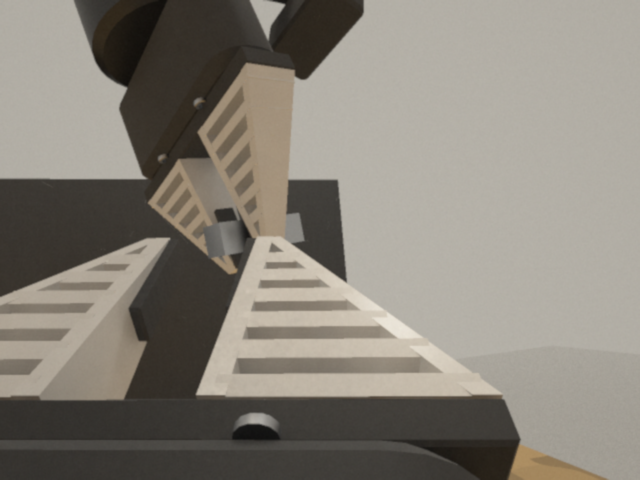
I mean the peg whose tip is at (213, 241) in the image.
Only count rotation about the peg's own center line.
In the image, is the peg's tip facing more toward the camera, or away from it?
toward
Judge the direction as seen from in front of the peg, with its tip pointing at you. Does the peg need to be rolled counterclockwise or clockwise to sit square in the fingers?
counterclockwise
